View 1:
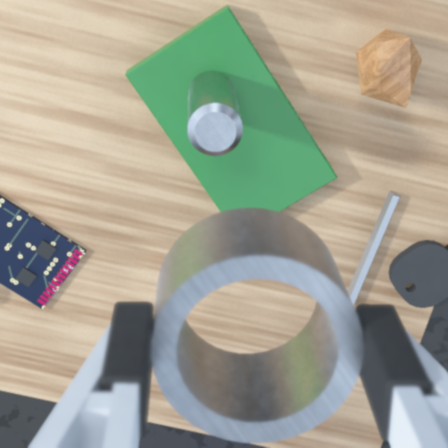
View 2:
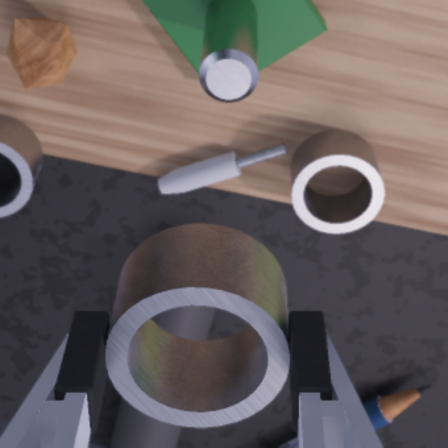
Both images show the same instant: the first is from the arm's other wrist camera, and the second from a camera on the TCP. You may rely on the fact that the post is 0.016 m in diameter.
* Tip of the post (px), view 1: x=215, y=132
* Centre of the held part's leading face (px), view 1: x=248, y=291
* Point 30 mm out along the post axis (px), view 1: x=219, y=168
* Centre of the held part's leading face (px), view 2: x=202, y=291
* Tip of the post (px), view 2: x=228, y=79
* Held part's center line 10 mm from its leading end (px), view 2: x=199, y=329
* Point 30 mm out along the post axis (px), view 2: x=225, y=134
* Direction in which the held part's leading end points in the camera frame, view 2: [0.00, -0.46, 0.89]
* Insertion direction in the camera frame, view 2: [0.00, -0.45, 0.90]
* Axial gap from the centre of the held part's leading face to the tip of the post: 89.2 mm
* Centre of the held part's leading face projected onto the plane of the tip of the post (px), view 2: x=218, y=78
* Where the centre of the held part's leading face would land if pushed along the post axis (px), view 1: x=225, y=132

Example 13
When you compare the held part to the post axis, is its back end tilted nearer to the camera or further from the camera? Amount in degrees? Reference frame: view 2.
1° further
